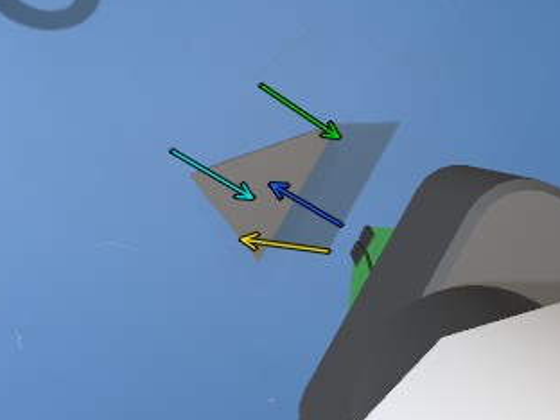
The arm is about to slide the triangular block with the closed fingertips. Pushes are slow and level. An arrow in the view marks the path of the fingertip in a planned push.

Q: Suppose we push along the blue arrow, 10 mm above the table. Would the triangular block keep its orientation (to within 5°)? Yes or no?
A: Yes
